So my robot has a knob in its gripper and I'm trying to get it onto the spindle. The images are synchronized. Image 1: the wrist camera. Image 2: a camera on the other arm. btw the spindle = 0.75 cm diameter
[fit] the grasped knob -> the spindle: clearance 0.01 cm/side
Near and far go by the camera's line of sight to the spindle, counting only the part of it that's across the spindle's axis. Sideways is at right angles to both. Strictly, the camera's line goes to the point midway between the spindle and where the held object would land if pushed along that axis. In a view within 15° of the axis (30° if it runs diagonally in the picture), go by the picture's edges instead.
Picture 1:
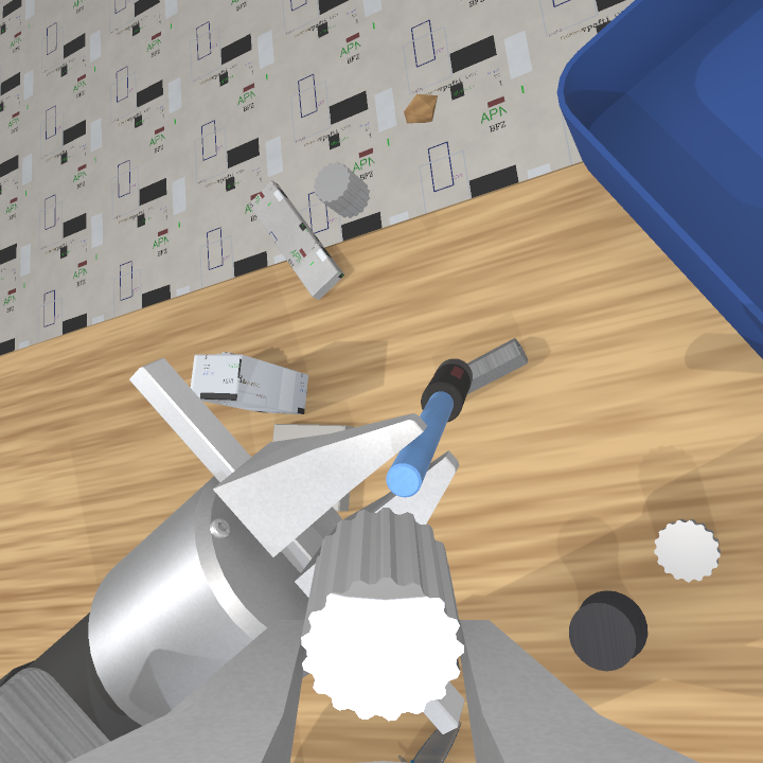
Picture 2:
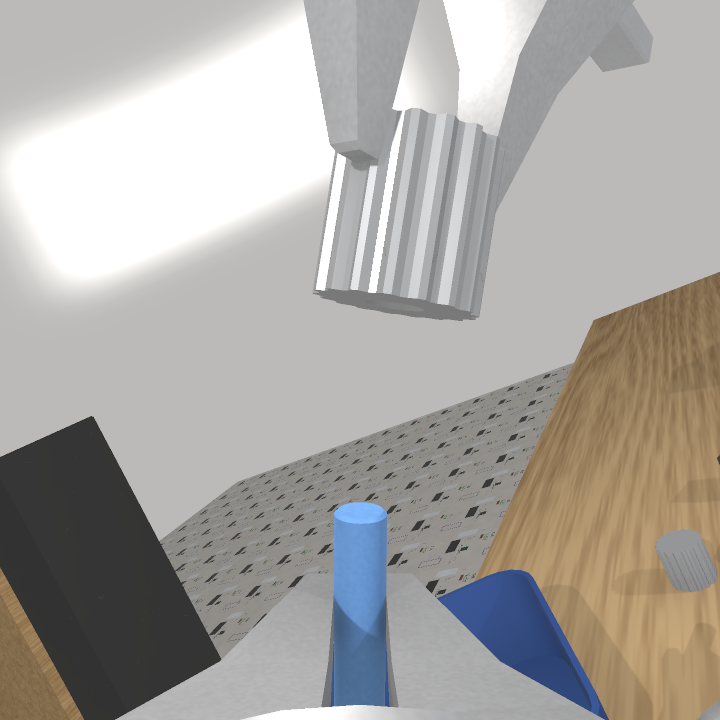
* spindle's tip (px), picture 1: [403, 481]
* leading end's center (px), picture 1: [382, 568]
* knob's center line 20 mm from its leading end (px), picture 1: [382, 642]
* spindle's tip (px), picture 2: [360, 510]
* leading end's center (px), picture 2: [394, 305]
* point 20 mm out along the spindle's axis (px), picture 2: [361, 370]
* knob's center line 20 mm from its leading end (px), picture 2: [418, 158]
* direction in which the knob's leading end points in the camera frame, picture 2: [-0.16, 0.99, -0.02]
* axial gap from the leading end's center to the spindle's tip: 28.9 mm
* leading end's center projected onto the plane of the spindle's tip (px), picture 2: [392, 515]
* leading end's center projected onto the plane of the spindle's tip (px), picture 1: [410, 502]
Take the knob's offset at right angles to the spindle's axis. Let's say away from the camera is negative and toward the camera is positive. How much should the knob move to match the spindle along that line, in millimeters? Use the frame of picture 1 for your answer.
+3.5 mm
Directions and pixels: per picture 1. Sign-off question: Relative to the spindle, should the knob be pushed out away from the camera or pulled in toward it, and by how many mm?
In toward the camera, 3.5 mm
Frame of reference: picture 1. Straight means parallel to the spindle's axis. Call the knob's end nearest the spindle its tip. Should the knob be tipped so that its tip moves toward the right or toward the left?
Its tip should move toward the right.
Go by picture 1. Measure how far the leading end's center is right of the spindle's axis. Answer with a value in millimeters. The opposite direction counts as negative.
+3.2
